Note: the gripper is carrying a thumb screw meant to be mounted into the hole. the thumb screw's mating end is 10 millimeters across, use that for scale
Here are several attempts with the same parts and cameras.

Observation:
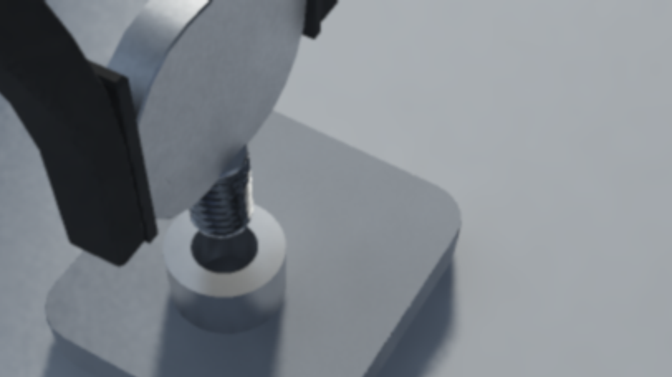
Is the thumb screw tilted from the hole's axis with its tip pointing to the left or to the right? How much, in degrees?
0 degrees
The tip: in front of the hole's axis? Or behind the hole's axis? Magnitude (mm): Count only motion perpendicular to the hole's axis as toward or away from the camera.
0 mm
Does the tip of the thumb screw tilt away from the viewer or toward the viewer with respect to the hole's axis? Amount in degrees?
0 degrees
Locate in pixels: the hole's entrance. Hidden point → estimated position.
(224, 246)
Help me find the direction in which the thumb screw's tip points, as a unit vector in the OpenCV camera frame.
[-0.03, 0.46, 0.88]

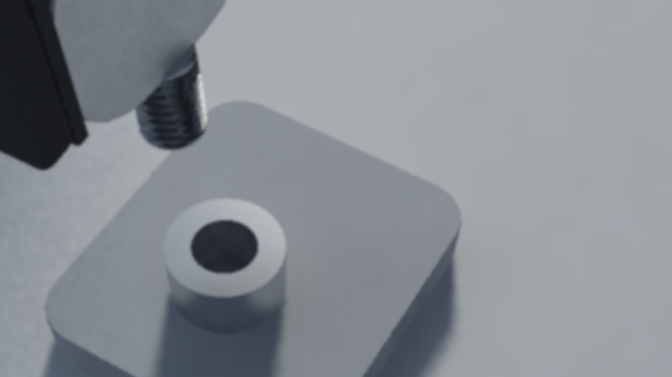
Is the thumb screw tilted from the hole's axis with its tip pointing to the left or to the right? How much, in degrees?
1 degree right
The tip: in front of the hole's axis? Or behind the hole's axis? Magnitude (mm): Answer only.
5 mm behind
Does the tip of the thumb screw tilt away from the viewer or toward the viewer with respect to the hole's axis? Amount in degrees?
2 degrees away
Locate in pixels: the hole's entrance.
(224, 246)
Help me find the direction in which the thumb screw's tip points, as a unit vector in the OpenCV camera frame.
[-0.02, 0.43, 0.90]

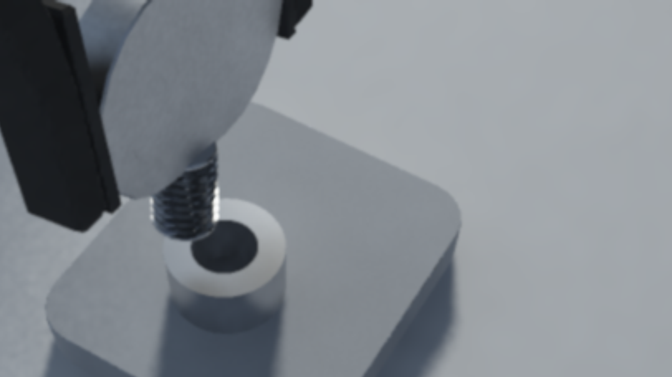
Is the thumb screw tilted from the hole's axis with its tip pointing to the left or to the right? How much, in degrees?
5 degrees left
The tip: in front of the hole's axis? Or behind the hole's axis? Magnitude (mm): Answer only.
3 mm in front
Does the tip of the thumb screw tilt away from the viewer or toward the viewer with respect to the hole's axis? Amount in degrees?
8 degrees toward
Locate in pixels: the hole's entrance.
(224, 246)
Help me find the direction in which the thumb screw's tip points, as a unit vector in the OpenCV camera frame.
[-0.10, 0.59, 0.80]

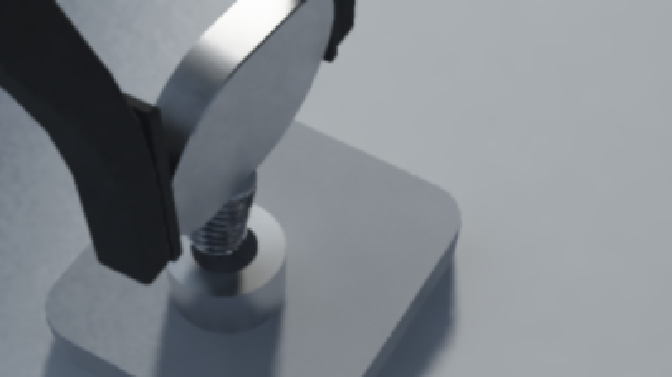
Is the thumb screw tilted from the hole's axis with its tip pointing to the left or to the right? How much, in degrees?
10 degrees left
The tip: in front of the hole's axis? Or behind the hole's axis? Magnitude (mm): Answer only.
1 mm behind
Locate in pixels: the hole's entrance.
(224, 246)
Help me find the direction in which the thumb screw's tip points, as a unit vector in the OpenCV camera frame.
[-0.21, 0.46, 0.86]

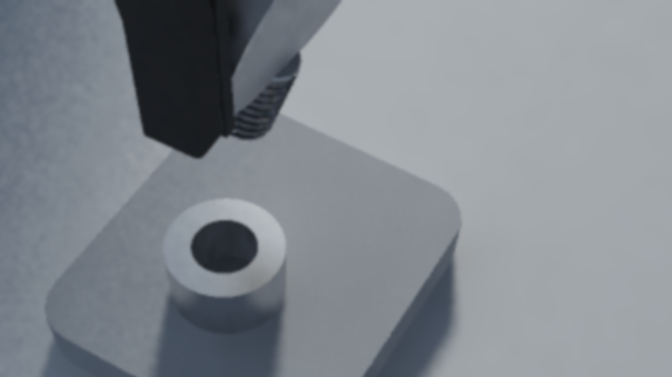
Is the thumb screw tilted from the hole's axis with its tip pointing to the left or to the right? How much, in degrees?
18 degrees left
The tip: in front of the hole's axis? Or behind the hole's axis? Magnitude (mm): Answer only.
9 mm behind
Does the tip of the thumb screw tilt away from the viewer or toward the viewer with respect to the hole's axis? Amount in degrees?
7 degrees away
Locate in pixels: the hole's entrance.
(224, 246)
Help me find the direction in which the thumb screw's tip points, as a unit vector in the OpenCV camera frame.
[-0.35, 0.36, 0.86]

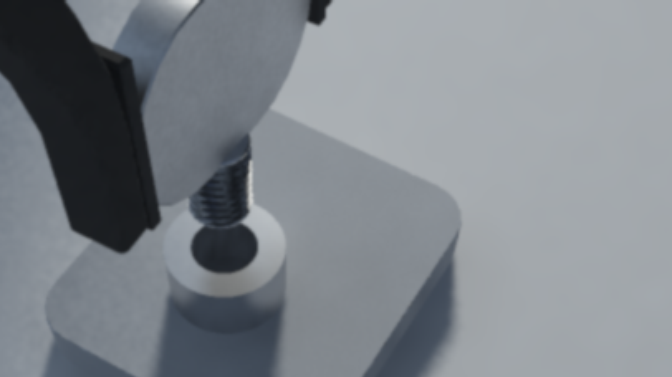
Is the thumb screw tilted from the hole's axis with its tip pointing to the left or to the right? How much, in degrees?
2 degrees left
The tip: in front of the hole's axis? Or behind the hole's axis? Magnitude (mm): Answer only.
0 mm
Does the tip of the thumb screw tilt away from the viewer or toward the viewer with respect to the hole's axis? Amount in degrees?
0 degrees
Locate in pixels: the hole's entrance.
(224, 246)
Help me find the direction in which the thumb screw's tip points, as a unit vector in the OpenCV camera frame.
[-0.07, 0.47, 0.88]

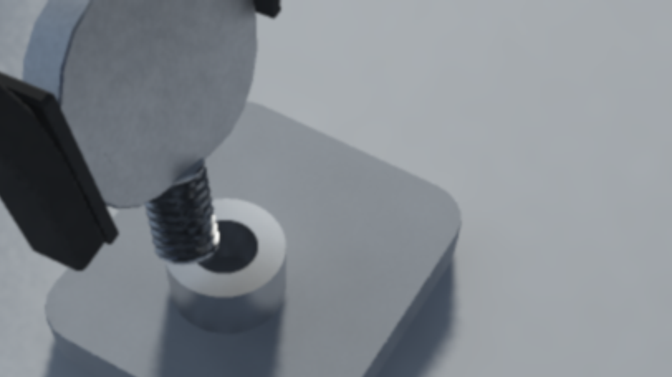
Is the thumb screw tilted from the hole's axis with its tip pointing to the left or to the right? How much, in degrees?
3 degrees right
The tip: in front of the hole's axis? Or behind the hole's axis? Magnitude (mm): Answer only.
7 mm in front
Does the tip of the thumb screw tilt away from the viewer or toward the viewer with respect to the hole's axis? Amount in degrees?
18 degrees toward
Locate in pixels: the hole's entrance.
(224, 246)
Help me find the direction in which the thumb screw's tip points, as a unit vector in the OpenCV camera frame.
[0.06, 0.71, 0.70]

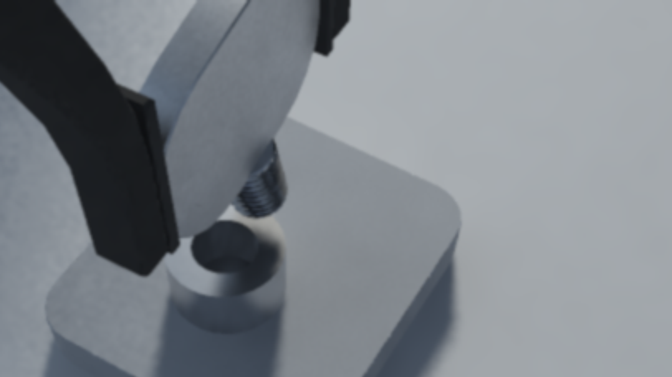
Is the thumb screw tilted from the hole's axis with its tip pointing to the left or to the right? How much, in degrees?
8 degrees right
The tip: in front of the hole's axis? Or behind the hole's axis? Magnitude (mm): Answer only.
8 mm behind
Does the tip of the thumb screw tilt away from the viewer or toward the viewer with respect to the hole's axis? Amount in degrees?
12 degrees away
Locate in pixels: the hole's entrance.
(224, 246)
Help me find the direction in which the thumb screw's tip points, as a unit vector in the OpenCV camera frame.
[0.09, 0.26, 0.96]
